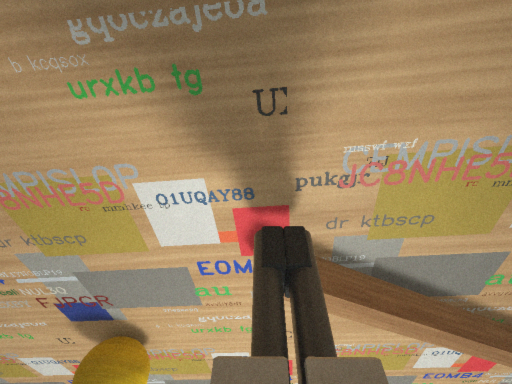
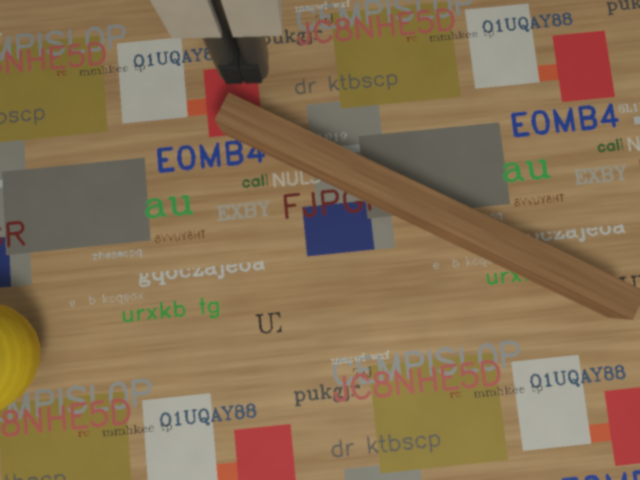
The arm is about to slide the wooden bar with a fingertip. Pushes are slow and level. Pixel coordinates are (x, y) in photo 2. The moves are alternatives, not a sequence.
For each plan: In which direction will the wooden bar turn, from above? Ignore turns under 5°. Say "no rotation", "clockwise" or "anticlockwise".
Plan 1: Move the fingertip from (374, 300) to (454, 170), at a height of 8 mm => anticlockwise
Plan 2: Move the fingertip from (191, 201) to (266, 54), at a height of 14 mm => clockwise
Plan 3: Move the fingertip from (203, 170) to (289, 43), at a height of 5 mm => clockwise
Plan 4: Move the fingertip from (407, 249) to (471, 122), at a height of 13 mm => anticlockwise
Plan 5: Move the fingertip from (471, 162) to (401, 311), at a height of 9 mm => clockwise
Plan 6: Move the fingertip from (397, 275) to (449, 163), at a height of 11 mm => anticlockwise
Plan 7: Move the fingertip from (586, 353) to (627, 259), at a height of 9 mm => anticlockwise
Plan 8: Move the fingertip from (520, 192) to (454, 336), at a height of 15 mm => clockwise
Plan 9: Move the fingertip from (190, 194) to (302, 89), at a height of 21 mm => clockwise
